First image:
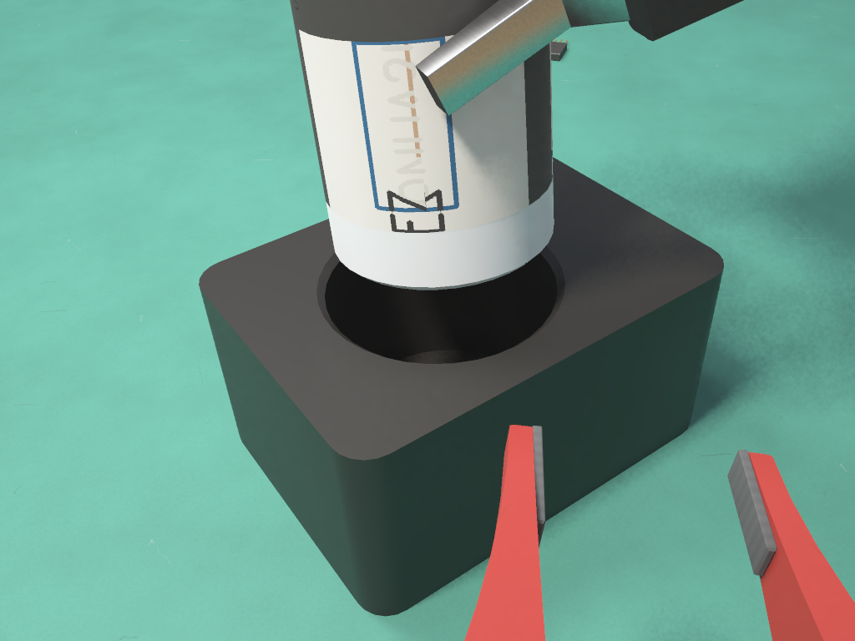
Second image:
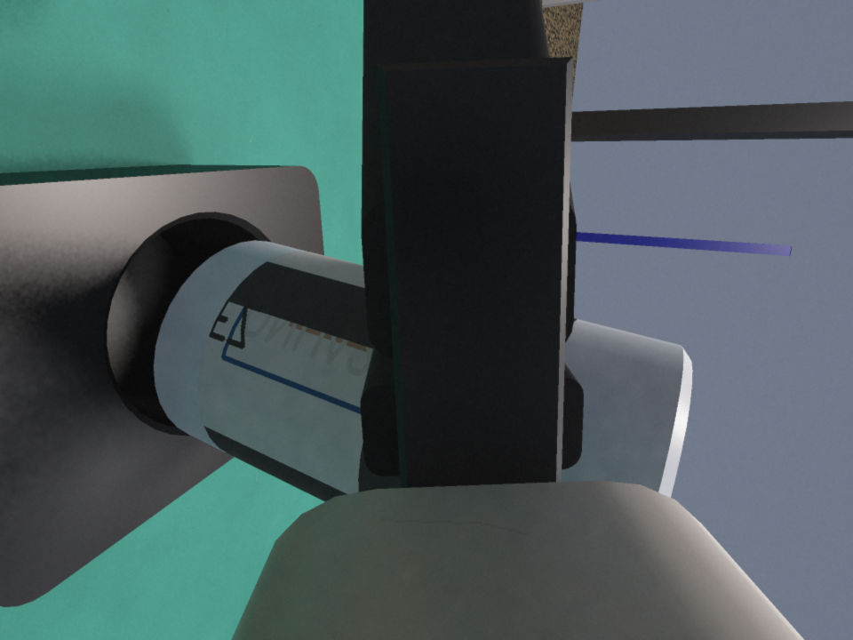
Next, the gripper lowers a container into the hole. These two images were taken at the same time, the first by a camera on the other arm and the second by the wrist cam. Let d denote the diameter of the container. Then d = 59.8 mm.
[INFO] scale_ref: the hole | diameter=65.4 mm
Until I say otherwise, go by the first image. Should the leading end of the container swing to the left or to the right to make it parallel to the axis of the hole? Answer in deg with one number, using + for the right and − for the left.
-3
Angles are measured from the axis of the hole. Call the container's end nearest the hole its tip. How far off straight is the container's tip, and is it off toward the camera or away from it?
6°, toward the camera
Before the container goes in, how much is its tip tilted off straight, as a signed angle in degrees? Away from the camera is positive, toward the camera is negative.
-6°
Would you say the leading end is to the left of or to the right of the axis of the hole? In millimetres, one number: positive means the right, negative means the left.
1
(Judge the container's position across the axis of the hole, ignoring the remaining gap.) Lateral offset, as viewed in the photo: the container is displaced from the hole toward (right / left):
Right
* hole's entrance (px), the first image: [440, 280]
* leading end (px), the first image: [443, 235]
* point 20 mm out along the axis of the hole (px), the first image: [437, 220]
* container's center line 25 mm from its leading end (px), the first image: [435, 150]
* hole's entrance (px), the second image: [218, 325]
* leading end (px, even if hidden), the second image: [243, 339]
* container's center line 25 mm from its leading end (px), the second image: [309, 363]
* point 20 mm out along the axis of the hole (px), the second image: [266, 334]
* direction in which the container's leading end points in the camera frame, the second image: [-0.89, -0.25, 0.38]
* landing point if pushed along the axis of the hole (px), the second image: [211, 332]
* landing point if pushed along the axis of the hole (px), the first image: [444, 274]
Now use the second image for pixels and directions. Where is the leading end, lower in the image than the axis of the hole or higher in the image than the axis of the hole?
lower
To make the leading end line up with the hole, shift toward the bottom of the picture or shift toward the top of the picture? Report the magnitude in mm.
3 mm up
